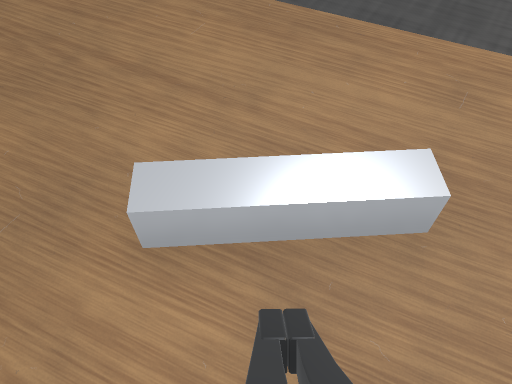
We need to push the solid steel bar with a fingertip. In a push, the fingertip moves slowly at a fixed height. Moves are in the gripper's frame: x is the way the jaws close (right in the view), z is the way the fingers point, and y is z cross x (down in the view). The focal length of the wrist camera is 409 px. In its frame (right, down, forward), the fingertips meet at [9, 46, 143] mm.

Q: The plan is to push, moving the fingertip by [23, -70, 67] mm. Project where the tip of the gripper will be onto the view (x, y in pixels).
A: [319, 126]

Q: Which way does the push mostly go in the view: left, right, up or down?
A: up

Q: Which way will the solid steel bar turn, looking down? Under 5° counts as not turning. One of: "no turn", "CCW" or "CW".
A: CCW

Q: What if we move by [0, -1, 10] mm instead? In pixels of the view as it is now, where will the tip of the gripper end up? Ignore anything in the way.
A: [280, 310]

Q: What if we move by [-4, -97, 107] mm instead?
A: [261, 83]
